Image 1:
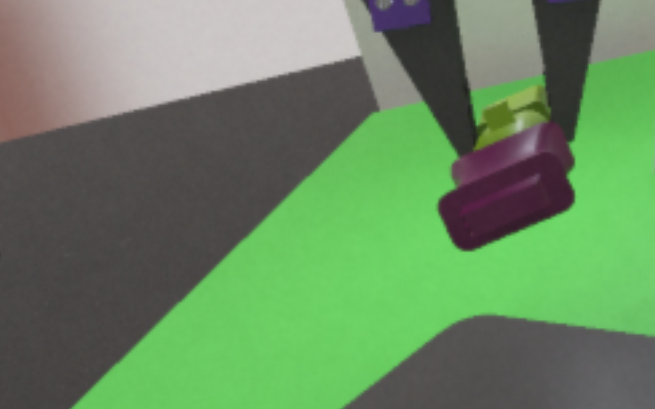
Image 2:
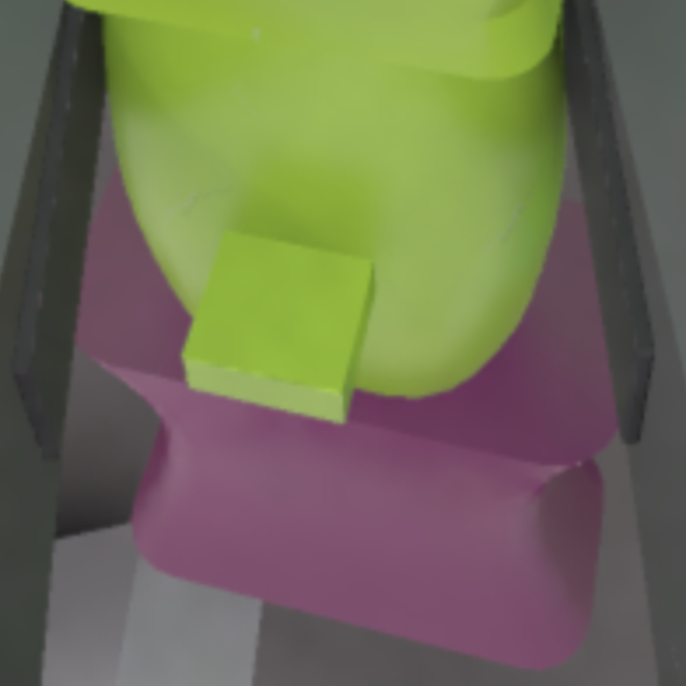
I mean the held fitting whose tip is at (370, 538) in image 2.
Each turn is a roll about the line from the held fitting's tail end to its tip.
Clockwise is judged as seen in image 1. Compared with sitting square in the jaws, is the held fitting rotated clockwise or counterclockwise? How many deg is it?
Counterclockwise, 15°
